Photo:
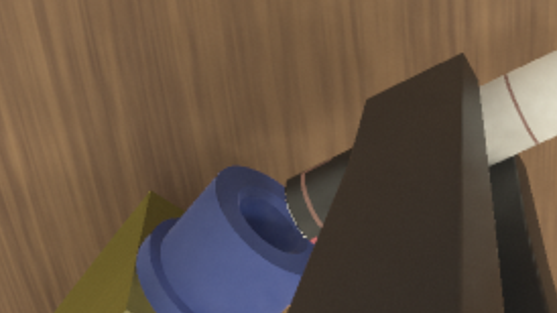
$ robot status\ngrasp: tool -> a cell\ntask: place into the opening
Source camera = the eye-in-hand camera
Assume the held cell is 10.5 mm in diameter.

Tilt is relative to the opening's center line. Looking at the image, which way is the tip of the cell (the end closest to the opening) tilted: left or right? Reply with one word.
left
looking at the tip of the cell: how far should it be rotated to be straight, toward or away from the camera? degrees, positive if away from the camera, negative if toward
+5°
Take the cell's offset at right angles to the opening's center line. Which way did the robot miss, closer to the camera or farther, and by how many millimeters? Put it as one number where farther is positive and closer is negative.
-2.4 mm
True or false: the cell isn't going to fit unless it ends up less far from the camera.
False
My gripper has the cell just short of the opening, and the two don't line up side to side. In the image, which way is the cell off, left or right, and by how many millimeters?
Right, 2.4 mm
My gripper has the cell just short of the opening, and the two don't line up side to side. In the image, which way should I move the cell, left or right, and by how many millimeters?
Left, 2.4 mm
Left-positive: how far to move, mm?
2.4 mm
